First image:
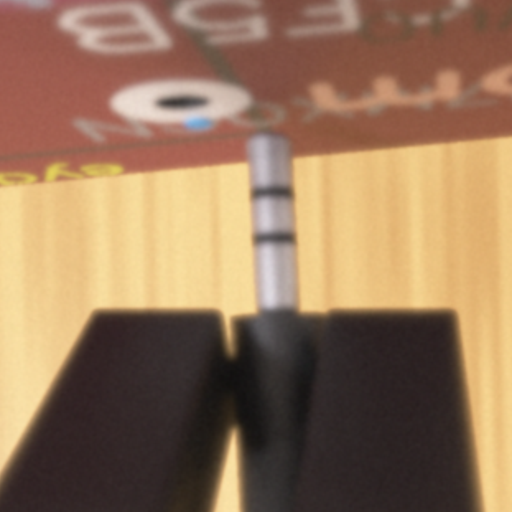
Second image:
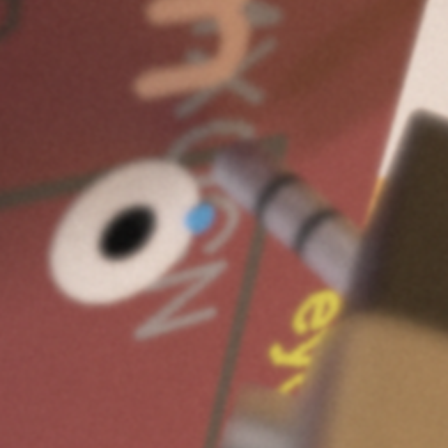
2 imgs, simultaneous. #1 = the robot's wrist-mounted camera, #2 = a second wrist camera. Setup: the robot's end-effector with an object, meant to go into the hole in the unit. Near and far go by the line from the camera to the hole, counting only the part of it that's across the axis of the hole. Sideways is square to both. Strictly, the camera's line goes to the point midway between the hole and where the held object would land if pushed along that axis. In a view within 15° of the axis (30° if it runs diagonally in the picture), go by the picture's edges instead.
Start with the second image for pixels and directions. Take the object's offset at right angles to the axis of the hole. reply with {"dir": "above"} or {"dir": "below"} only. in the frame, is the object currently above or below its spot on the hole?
{"dir": "above"}

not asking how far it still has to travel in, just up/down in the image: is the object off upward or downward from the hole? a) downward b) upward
b

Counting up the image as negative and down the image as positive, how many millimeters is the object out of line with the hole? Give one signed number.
-7 mm

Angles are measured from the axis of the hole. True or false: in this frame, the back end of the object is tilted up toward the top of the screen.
False

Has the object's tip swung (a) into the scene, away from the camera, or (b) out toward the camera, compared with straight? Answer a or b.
b
